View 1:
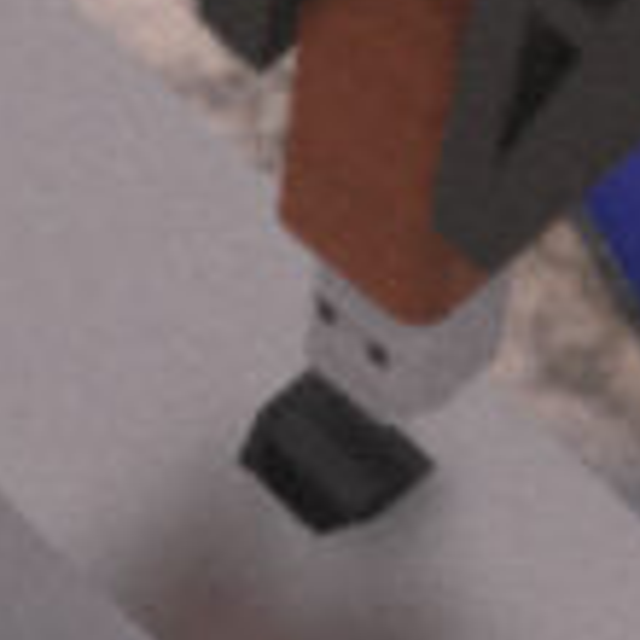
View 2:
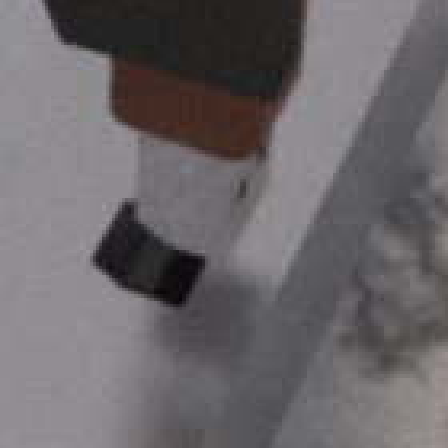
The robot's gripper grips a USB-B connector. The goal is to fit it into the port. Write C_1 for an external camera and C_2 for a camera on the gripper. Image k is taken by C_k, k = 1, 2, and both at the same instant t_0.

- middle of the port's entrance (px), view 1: (328, 454)
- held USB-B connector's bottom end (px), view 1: (391, 354)
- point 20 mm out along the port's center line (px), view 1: (379, 266)
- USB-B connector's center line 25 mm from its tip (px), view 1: (436, 65)
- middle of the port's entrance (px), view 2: (156, 246)
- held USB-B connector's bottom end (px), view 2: (199, 209)
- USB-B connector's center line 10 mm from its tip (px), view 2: (204, 113)
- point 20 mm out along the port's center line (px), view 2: (144, 74)
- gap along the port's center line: 6.5 mm
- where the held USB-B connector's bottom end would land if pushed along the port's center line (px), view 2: (201, 261)
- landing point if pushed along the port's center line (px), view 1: (375, 413)
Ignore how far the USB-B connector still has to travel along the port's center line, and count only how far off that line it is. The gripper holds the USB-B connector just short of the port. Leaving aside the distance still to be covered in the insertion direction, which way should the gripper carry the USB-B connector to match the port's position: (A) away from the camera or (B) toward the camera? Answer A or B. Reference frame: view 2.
A
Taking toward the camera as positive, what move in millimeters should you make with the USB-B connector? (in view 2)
-1.5 mm
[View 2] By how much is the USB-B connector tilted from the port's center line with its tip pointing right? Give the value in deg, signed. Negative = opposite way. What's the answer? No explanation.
-4
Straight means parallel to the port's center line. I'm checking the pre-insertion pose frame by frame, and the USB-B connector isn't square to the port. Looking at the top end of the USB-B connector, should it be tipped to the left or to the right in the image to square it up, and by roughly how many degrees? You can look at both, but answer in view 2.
To the left, about 4°
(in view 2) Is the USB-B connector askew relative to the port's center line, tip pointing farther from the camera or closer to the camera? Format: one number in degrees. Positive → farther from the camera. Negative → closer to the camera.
-4
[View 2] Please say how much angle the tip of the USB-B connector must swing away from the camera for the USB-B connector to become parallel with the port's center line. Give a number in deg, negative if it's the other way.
4
